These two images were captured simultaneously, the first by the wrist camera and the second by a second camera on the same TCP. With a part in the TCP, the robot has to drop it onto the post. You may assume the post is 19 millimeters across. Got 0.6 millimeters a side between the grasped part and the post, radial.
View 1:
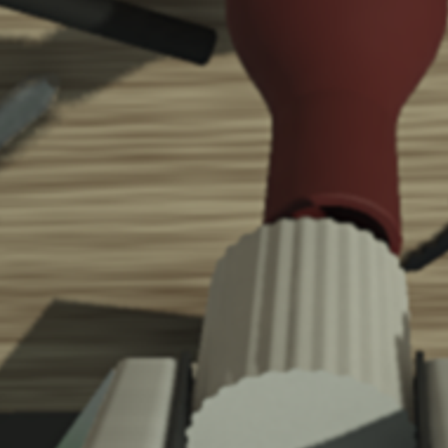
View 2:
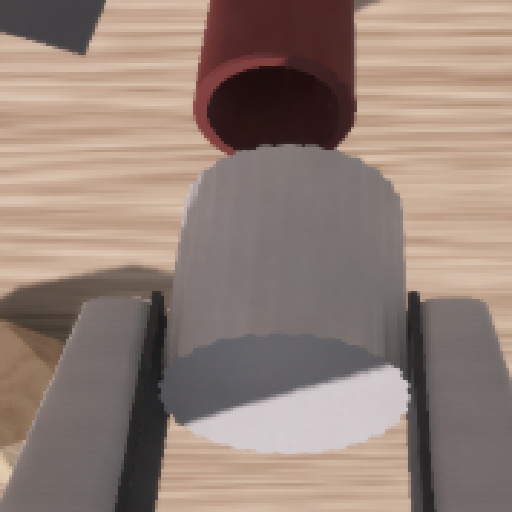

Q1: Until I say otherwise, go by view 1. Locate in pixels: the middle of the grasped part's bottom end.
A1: [308, 289]

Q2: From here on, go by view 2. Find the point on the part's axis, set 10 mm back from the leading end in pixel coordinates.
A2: [289, 302]

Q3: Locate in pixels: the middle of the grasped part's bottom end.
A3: [293, 210]

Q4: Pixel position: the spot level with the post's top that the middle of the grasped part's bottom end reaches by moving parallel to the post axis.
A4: [296, 138]

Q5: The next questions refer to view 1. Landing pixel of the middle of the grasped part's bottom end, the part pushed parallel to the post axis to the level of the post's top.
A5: [311, 223]

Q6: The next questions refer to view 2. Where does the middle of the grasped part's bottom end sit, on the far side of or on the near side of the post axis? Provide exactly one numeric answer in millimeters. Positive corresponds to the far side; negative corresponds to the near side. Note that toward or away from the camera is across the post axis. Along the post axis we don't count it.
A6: 4.0

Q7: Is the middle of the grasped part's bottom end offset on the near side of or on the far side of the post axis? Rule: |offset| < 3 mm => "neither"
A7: Far side

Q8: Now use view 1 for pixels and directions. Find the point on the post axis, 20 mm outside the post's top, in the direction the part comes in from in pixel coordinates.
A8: [328, 393]

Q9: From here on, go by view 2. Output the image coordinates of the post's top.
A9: [274, 114]

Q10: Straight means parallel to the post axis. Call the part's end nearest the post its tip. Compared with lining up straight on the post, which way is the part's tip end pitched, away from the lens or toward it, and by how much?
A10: Toward the lens, 4°

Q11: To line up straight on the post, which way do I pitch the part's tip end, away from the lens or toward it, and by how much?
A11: Away from the lens, 4°

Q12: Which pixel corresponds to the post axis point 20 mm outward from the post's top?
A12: [262, 275]

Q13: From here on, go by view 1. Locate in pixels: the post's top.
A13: [331, 245]

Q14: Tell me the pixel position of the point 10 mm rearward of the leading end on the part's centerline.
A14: [305, 365]
